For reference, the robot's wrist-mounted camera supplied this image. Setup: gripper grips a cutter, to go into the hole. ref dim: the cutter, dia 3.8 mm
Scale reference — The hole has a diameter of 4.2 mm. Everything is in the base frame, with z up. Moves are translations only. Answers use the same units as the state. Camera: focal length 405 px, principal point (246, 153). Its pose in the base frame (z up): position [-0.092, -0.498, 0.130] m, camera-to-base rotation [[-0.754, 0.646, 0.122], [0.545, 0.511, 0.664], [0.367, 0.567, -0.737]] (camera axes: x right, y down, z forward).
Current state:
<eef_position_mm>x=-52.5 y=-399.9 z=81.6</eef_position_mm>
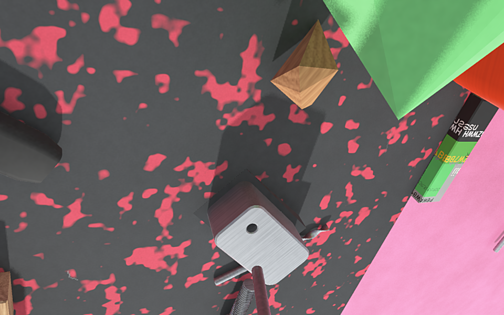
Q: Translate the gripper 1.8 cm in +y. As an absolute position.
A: x=-52.5 y=-381.9 z=81.6

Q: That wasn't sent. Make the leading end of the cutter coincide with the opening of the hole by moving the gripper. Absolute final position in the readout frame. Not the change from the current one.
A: x=-56.1 y=-394.1 z=62.0
